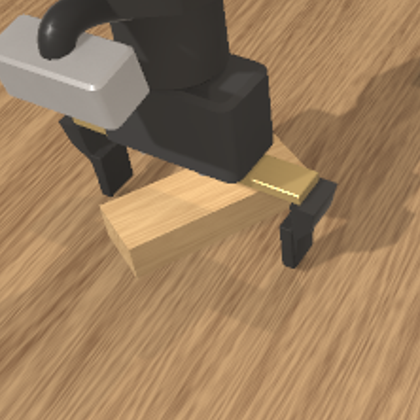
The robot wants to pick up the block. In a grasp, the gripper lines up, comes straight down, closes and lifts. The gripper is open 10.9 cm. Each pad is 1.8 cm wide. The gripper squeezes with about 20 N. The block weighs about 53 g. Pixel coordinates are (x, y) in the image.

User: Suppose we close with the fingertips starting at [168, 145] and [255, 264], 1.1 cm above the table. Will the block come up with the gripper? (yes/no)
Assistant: yes
